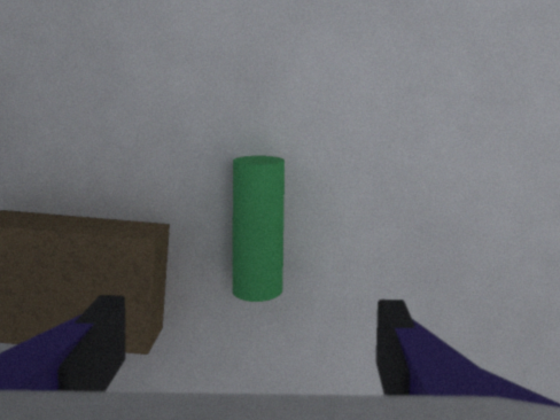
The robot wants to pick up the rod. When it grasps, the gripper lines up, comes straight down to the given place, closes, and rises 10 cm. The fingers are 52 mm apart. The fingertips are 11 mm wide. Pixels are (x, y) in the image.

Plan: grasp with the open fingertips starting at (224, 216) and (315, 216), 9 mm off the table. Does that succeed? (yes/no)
yes
